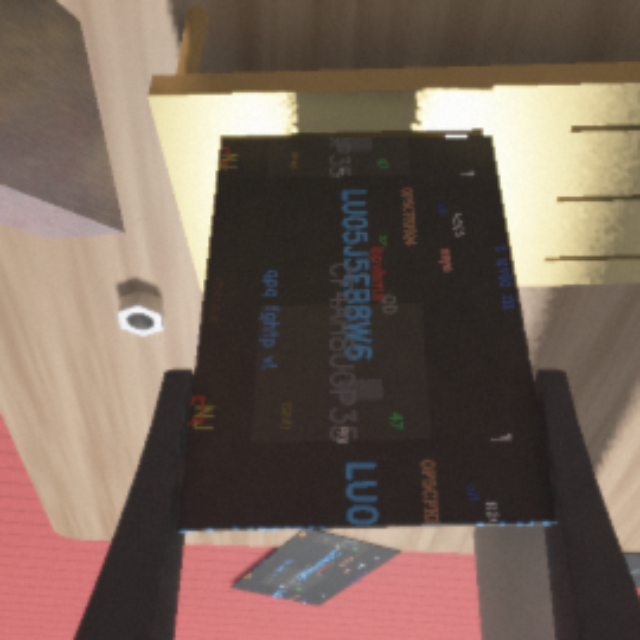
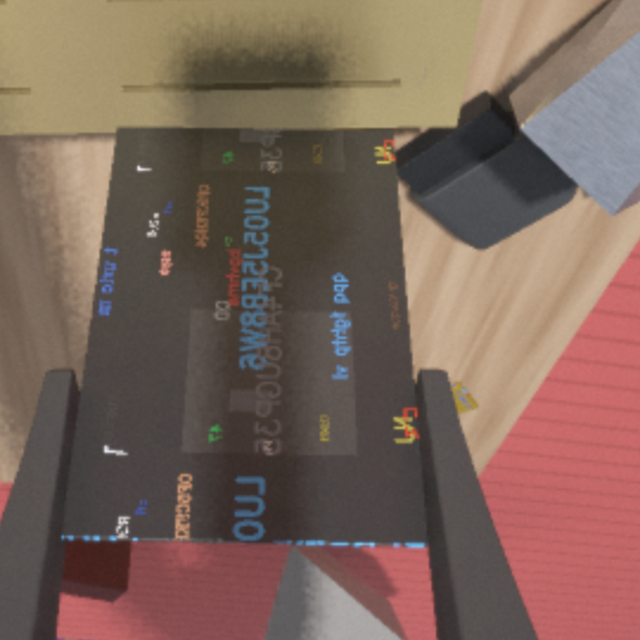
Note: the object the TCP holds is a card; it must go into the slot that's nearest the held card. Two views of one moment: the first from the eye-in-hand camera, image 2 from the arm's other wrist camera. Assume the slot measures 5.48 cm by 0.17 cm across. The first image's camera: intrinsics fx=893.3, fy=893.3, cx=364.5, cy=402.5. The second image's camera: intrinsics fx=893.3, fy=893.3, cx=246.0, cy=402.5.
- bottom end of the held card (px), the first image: (356, 138)
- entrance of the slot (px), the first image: (351, 134)
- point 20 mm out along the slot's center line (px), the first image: (350, 203)
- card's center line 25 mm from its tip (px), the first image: (359, 227)
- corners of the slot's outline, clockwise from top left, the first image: (221, 135), (480, 128), (480, 134), (223, 141)
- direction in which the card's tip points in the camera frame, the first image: [-0.02, -0.82, 0.58]
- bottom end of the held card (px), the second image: (254, 129)
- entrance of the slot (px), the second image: (261, 86)
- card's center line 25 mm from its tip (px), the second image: (252, 226)
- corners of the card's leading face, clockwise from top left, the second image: (124, 125), (386, 130), (385, 133), (124, 129)
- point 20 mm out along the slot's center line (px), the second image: (261, 157)
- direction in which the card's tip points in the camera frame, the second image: [0.02, -0.86, 0.51]
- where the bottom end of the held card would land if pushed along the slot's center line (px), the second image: (255, 106)
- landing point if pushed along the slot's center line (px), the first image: (356, 115)
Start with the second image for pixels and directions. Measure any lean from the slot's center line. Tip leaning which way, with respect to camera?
Toward the camera.
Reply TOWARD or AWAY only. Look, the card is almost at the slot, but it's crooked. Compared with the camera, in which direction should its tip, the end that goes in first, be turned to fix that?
AWAY
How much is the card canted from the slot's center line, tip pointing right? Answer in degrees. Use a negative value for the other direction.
1
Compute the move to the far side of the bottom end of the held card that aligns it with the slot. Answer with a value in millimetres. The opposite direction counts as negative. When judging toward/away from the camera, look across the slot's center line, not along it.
-5
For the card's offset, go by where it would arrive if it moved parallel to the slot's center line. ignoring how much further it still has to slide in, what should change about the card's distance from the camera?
make it closer
